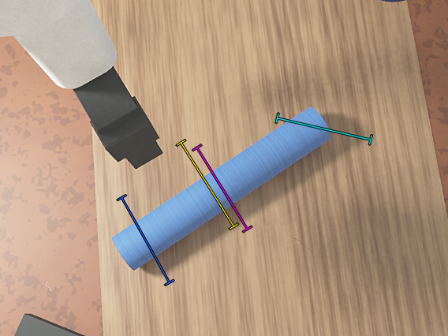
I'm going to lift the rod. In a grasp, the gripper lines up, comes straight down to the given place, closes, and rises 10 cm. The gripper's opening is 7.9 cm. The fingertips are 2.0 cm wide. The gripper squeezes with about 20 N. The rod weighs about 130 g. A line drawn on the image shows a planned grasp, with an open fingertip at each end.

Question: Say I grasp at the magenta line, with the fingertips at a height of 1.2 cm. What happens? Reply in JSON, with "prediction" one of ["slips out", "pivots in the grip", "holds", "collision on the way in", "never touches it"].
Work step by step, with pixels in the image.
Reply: Open fingertips: [196, 147] and [247, 229]
Way in: clear.
The fingers overlap it by 1.9 cm from their tips.
Width at the pads: 3.1 cm
Once gripped, the pads press on it head-on.
Weight: about 130 g
Center of mass: [223, 186], 0.1 cm horizontally from the middle of where it's gripped
The pads can hold that.
Answer: {"prediction": "holds"}
